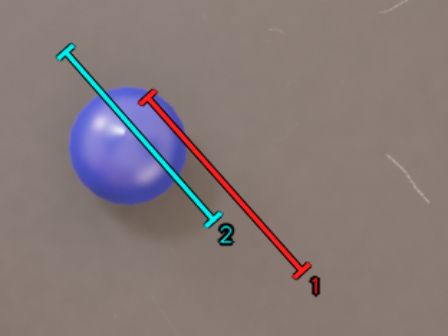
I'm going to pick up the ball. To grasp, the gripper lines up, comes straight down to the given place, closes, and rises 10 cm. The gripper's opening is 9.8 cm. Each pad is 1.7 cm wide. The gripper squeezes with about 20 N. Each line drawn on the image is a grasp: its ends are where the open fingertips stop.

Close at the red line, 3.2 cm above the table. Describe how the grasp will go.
A finger hits the ball on the way in.
